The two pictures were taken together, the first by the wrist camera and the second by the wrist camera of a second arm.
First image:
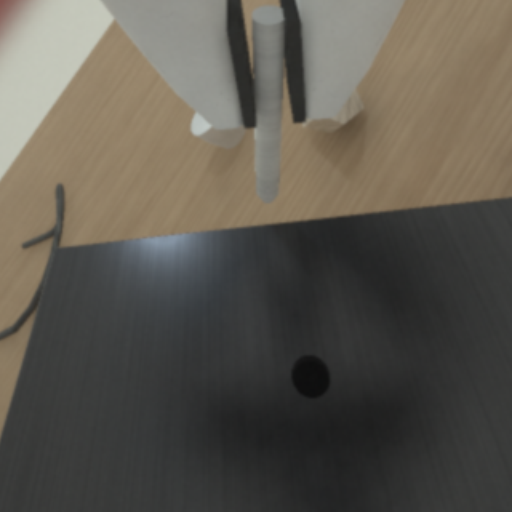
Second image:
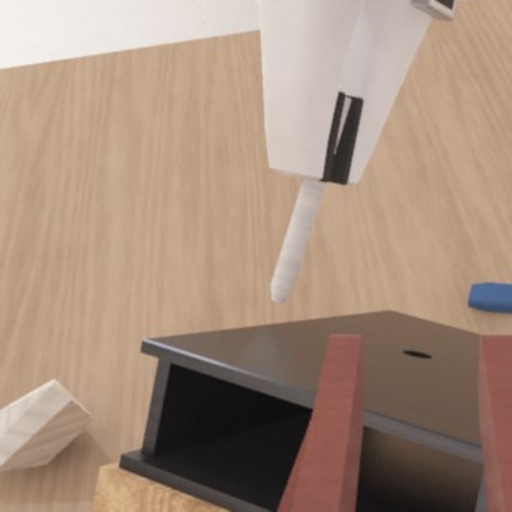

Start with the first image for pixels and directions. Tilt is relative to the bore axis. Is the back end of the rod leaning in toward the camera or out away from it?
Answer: toward
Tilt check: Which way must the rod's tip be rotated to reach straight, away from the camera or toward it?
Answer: The tip must be rotated 4° toward the camera.
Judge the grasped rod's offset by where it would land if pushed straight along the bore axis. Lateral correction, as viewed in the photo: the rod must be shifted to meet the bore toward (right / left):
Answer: Right
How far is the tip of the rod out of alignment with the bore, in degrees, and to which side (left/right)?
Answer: 5 degrees, left
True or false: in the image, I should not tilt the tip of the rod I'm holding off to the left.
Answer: True
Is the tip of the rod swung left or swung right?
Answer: It's swung left.
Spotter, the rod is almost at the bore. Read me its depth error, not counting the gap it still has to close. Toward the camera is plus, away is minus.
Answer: -38.1 mm
